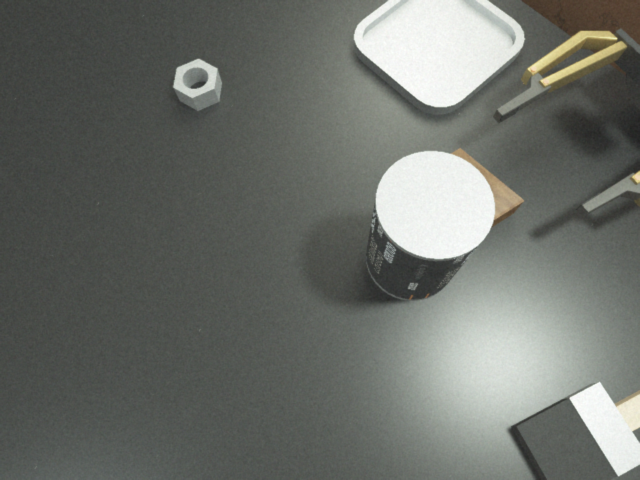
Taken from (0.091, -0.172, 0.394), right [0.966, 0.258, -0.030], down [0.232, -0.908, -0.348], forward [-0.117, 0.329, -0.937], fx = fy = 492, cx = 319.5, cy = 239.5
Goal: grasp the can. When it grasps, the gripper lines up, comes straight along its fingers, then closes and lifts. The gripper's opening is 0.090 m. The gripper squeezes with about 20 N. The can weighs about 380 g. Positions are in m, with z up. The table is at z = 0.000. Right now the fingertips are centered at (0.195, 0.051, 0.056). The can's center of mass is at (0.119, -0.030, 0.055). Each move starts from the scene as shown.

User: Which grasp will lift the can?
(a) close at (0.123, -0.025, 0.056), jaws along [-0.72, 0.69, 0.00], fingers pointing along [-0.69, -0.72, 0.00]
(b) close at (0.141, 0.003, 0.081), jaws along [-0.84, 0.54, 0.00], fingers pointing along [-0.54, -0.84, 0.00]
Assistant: (a)
